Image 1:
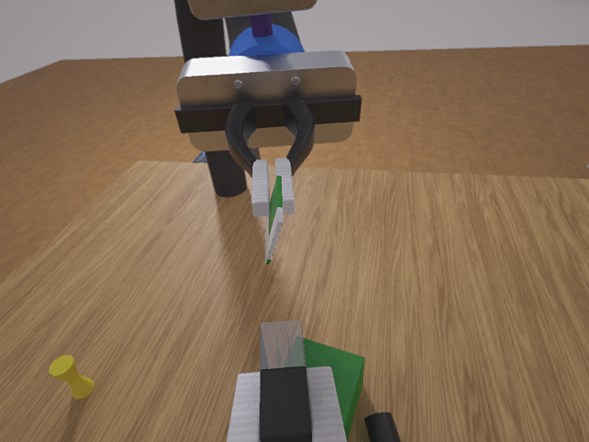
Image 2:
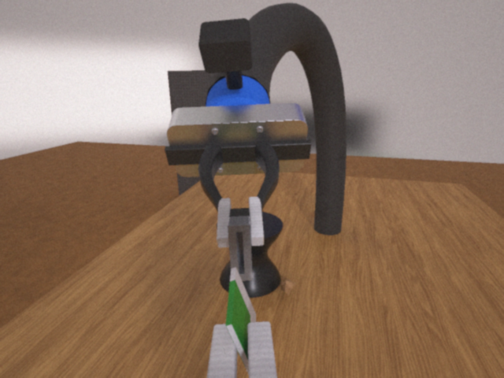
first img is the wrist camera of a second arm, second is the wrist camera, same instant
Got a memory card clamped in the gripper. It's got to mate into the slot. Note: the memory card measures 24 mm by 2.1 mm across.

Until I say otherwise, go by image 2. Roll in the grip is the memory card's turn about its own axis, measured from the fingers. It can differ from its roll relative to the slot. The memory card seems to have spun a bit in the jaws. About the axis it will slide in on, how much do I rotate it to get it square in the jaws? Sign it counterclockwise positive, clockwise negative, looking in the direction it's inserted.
-17°
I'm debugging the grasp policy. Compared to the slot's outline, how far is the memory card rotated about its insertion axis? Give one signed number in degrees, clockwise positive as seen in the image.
-17°
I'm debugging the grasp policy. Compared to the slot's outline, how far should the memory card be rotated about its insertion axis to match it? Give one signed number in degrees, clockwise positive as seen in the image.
17°
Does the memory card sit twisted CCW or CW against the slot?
It sits twisted 17° CCW.
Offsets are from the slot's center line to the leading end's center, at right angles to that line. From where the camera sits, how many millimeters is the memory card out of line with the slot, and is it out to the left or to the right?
2 mm, to the right
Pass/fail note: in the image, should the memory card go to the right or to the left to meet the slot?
To the left
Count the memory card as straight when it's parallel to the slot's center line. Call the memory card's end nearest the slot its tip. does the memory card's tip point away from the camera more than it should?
no
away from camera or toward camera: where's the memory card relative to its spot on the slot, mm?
toward camera, 4 mm
